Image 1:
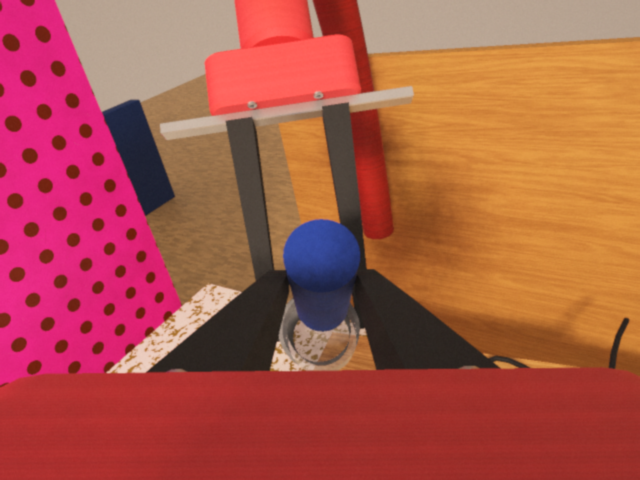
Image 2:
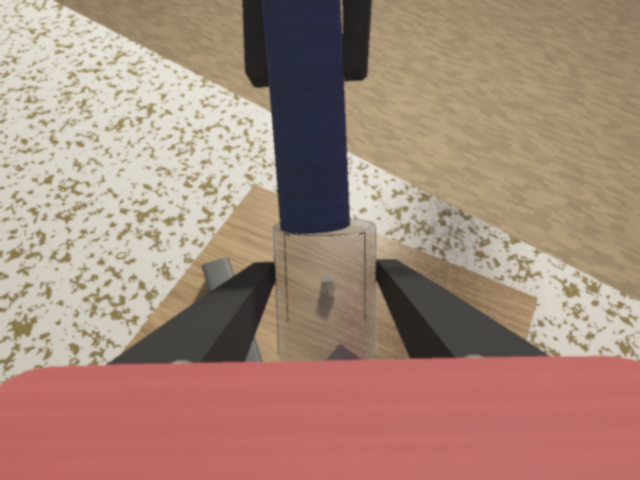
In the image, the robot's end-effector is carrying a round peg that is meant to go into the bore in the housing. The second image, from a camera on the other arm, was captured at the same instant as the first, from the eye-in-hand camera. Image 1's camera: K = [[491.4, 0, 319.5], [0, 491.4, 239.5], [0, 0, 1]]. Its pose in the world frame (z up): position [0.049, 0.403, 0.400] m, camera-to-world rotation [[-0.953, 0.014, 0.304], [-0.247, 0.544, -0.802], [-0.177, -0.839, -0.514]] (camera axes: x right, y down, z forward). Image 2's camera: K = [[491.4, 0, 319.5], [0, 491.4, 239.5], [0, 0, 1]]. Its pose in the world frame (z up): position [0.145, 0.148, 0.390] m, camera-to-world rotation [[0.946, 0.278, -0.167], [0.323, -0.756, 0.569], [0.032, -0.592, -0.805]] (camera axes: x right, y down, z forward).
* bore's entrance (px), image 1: [318, 328]
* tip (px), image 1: [322, 305]
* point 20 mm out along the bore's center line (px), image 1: [316, 322]
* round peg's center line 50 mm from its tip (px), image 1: [321, 276]
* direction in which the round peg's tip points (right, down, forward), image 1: [0.01, 0.33, 0.94]
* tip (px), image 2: [315, 225]
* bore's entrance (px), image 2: [324, 225]
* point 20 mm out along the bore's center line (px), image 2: [323, 167]
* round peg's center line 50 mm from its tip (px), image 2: [305, 65]
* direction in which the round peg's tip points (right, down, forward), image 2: [0.06, 0.97, 0.24]
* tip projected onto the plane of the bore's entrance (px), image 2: [315, 231]
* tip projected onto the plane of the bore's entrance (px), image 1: [322, 306]
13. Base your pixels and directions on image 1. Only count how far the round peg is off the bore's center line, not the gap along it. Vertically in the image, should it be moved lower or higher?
Lower
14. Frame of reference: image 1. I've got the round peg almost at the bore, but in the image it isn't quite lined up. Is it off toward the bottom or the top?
top
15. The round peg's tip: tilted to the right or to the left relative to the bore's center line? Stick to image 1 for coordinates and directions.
left
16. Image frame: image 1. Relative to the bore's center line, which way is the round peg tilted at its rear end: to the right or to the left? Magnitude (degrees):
right, 2°
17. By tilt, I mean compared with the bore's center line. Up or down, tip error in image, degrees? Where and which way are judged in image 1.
Down 2°
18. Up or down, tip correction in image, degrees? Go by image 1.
Up 2°
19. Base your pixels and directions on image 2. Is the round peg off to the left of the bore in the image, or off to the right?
It's off to the left.
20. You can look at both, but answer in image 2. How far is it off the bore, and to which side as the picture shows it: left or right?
3.1 mm to the left
